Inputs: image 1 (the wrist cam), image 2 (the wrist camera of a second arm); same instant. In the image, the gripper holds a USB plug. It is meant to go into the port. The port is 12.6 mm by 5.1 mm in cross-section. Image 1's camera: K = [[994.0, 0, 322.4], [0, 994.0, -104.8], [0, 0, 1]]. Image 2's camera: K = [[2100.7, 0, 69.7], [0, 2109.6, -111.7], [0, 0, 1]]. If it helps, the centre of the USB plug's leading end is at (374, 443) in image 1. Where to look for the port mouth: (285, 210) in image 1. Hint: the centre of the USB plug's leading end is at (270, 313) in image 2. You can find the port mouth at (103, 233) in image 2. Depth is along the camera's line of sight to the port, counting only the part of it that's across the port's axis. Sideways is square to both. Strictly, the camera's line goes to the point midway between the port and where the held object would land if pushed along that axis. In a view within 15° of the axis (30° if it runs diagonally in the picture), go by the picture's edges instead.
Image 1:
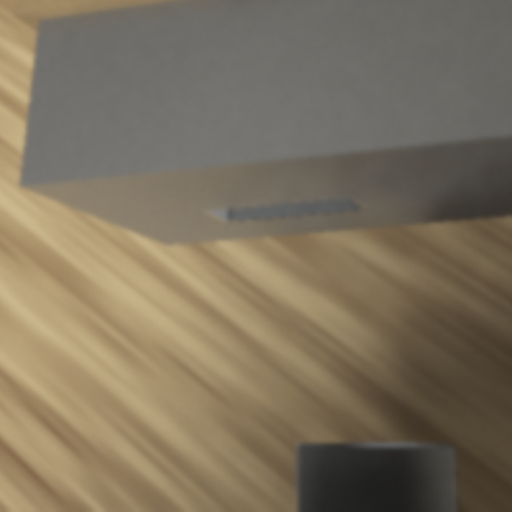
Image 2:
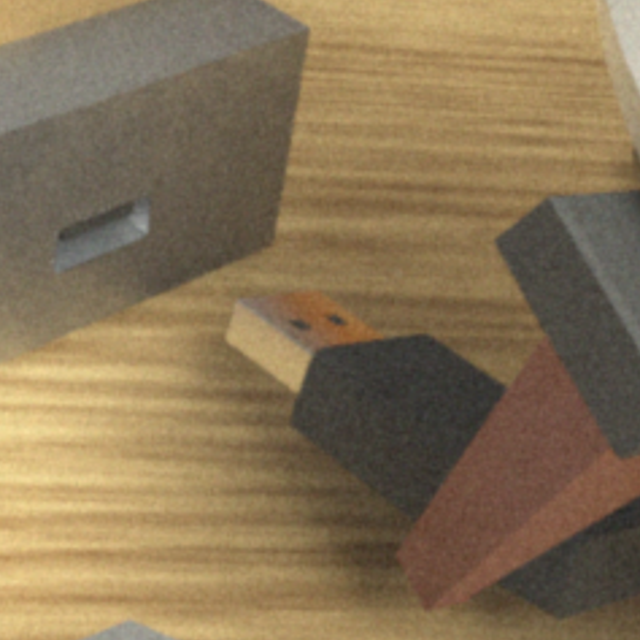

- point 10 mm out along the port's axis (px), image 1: (287, 336)
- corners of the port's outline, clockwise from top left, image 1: (206, 210), (349, 197), (364, 209), (227, 221)
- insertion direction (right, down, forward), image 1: [-0.03, -0.87, 0.49]
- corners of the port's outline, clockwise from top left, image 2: (58, 230), (151, 194), (145, 236), (53, 273)
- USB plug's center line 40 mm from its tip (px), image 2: (595, 548)
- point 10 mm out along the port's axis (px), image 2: (169, 282)
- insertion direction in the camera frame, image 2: [-0.64, -0.37, 0.67]
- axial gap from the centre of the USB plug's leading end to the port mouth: 17.8 mm
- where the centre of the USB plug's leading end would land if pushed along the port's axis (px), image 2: (148, 225)
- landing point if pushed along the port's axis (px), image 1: (363, 206)

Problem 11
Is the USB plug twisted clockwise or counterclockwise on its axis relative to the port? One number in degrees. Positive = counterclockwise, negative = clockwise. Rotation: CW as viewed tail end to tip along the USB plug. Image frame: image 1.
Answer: -15

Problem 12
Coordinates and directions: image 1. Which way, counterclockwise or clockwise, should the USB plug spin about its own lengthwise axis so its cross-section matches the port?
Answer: counterclockwise

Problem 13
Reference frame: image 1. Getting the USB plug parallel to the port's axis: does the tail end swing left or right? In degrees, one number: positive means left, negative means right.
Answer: -2

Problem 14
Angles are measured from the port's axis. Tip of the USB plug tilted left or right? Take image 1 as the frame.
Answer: Right

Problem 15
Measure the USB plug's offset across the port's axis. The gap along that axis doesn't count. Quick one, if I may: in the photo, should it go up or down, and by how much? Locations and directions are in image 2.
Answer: Down, 3.4 mm

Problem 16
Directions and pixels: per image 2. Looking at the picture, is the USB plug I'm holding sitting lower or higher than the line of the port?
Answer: higher
